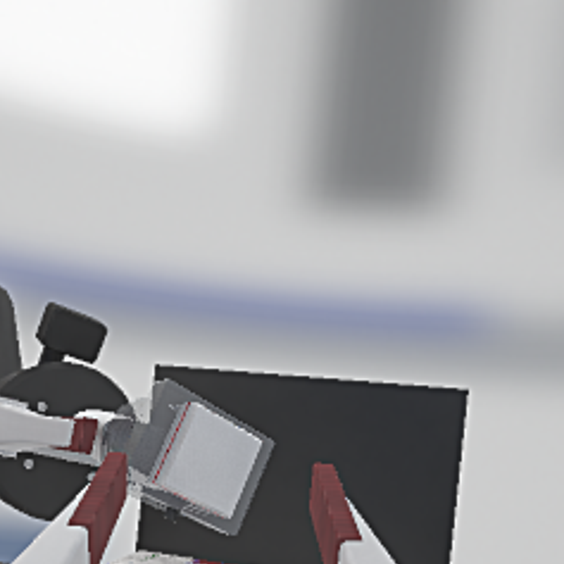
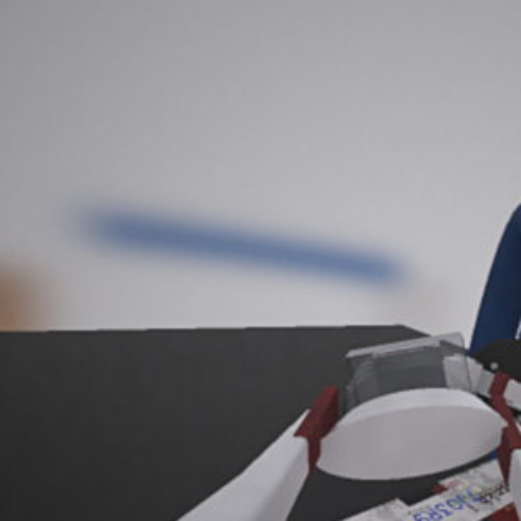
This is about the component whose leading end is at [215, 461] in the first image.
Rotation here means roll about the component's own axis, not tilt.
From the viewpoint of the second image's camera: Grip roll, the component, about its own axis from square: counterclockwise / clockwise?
Counterclockwise
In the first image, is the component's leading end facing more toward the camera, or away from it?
Toward
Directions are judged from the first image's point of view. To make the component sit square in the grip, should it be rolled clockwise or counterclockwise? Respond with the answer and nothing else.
Counterclockwise
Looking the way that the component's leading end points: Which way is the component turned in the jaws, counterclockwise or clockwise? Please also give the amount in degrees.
13° counterclockwise
